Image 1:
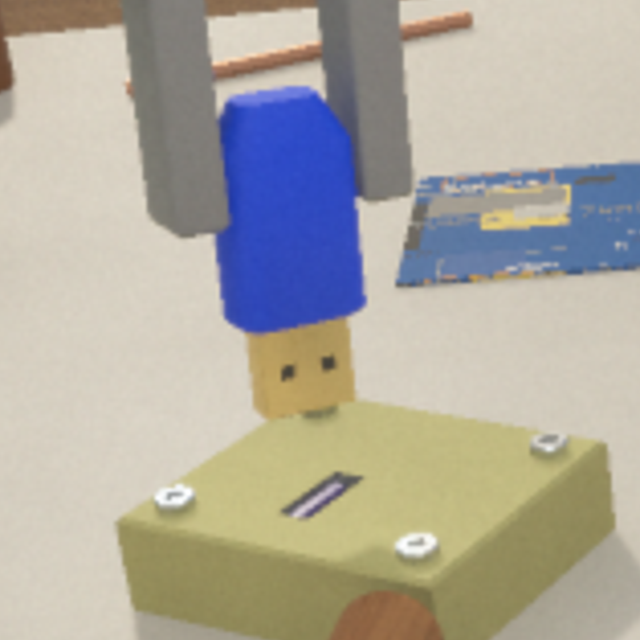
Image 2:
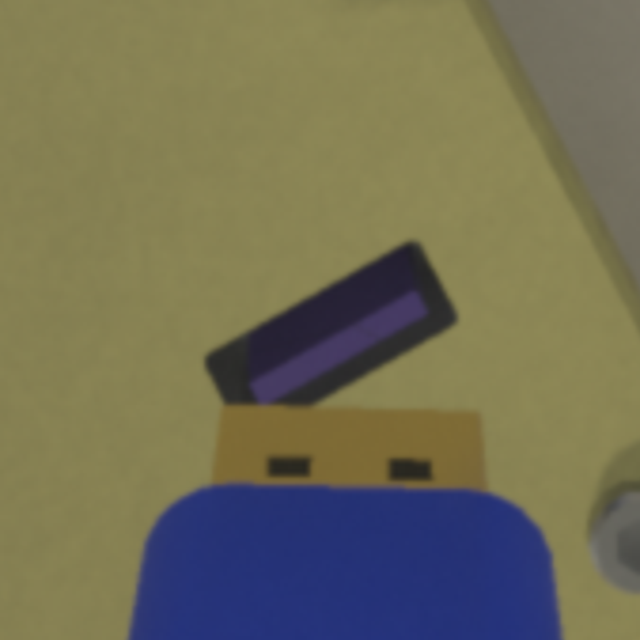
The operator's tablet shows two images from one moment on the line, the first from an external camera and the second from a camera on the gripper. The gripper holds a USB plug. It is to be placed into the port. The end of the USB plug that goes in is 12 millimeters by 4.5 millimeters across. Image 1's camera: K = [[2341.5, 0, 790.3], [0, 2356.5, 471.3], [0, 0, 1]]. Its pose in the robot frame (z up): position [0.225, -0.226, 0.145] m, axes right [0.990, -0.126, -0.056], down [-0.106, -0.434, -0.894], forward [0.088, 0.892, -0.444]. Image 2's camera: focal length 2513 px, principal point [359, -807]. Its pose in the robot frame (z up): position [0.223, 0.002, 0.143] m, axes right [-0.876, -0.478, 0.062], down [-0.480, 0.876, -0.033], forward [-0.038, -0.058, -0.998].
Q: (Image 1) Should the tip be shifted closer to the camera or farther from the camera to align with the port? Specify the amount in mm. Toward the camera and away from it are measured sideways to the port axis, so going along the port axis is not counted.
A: 0.1 mm farther
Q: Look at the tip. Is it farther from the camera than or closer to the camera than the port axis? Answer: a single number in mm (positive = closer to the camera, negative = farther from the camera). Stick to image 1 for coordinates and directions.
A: +0.1
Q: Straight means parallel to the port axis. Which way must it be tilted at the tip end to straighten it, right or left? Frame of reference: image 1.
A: right
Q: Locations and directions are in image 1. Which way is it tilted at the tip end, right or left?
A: left
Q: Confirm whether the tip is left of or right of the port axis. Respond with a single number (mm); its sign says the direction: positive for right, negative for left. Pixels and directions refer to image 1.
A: -0.2
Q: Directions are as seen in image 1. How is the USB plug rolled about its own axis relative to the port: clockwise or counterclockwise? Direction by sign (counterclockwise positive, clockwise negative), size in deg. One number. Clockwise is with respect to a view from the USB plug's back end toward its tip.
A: -29.1
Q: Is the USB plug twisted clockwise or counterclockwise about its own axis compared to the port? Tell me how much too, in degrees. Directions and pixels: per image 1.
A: 29.1° clockwise
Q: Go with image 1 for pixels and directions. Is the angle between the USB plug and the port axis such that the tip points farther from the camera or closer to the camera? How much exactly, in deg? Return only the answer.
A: 3.3° closer
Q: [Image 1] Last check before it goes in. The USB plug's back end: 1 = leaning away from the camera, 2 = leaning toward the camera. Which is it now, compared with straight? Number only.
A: 1
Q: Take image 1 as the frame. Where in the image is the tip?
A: [305, 406]
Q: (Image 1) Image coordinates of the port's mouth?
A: [321, 495]
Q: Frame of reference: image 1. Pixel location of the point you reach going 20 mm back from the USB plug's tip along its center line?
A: [289, 251]
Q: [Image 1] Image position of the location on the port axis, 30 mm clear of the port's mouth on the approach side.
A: [286, 274]
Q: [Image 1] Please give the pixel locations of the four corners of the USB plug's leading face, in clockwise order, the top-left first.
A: [253, 411], [342, 390], [357, 400], [267, 422]
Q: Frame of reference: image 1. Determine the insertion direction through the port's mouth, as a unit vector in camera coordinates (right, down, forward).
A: [0.06, 0.89, 0.44]
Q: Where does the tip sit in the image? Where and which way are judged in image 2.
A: [350, 454]
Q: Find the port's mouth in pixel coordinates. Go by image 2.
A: [331, 339]
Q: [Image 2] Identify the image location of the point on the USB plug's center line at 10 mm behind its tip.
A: [347, 574]
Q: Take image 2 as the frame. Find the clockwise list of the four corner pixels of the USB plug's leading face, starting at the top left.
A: [220, 401], [482, 408], [480, 506], [218, 499]
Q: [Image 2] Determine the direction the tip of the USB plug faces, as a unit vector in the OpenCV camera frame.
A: [0.01, 0.00, 1.00]
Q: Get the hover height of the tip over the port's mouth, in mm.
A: 12.5
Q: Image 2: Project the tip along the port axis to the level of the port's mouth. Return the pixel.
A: [335, 339]
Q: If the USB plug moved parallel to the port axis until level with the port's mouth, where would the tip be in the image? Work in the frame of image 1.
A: [320, 495]
